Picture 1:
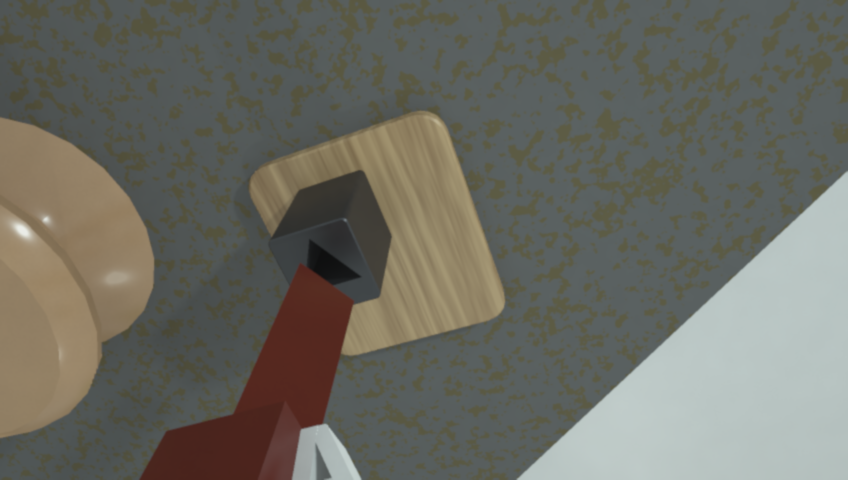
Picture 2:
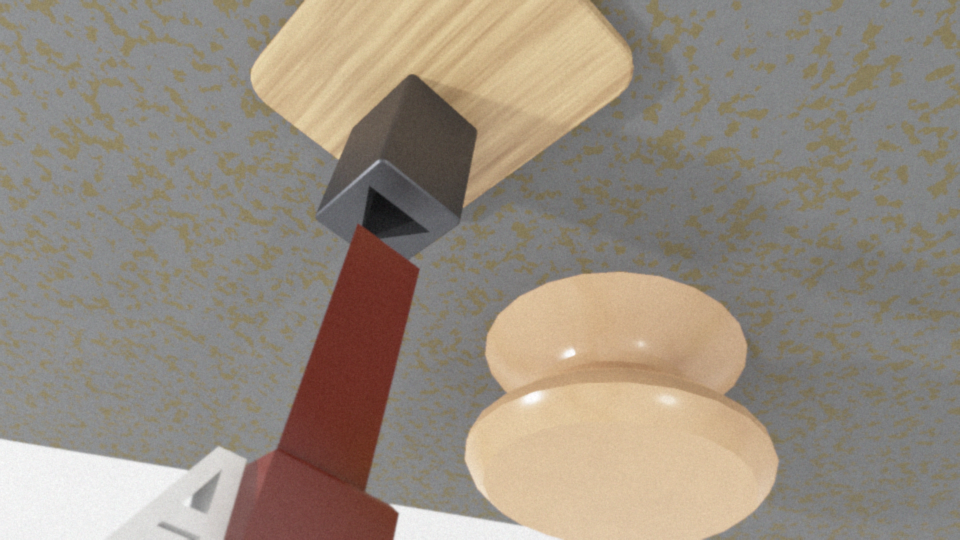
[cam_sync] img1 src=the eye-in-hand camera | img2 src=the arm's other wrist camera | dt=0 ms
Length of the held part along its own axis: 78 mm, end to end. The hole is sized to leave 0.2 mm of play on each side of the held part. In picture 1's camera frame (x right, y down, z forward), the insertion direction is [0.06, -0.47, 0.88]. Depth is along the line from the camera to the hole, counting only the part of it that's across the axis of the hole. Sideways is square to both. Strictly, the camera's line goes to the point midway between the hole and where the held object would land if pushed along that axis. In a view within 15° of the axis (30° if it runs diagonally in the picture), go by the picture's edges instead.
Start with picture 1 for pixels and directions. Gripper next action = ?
It's lined up and straight, so slide it straight in.
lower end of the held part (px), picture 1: [316, 294]
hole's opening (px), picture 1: [325, 270]
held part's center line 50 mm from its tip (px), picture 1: [262, 442]
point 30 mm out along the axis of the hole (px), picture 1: [300, 337]
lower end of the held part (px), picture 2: [375, 257]
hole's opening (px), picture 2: [386, 220]
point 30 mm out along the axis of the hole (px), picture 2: [354, 323]
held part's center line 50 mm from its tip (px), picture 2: [307, 473]
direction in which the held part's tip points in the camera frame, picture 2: [0.12, -0.71, 0.69]
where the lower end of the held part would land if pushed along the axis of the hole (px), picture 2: [386, 220]
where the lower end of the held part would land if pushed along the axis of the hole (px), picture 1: [325, 270]
